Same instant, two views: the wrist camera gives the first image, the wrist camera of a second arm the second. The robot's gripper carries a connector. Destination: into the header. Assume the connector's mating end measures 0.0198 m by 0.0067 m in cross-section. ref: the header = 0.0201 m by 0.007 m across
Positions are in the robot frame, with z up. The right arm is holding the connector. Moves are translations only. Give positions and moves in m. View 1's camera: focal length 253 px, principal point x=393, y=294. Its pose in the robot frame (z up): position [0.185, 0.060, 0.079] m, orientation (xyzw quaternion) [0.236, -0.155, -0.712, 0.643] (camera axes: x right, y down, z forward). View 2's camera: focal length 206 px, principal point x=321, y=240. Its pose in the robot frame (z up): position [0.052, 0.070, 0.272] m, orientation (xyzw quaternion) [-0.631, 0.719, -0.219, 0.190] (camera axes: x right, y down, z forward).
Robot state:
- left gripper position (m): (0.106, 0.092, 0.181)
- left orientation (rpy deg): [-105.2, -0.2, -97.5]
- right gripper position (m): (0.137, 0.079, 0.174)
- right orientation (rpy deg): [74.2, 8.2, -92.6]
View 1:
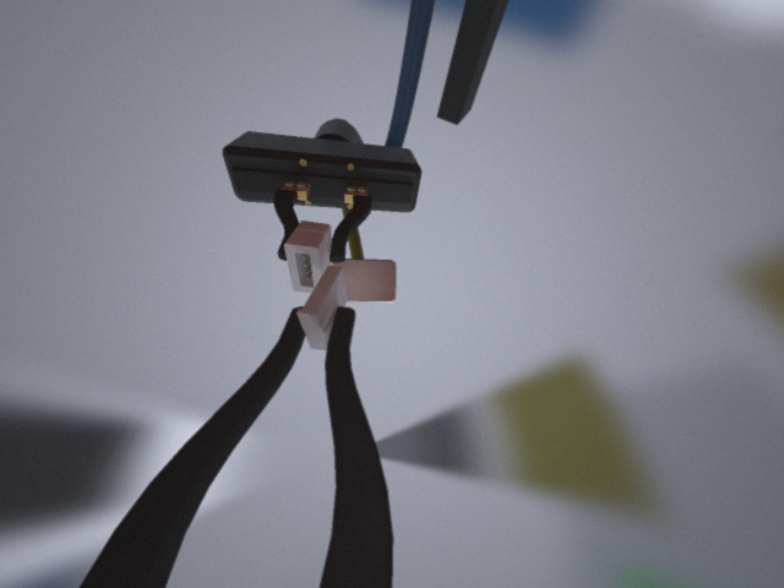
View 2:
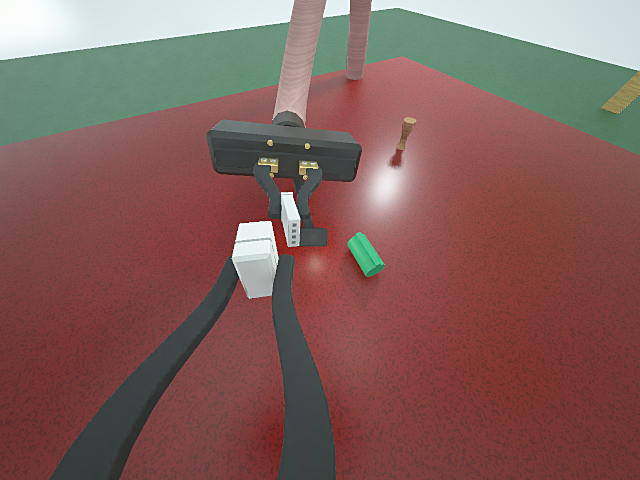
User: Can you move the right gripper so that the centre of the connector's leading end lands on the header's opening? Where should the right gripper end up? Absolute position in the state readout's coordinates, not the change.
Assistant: (0.130, 0.097, 0.178)
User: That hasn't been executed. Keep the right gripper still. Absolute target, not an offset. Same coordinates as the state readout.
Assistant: (0.137, 0.079, 0.174)
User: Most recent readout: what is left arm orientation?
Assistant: [-105.2, -0.2, -97.5]
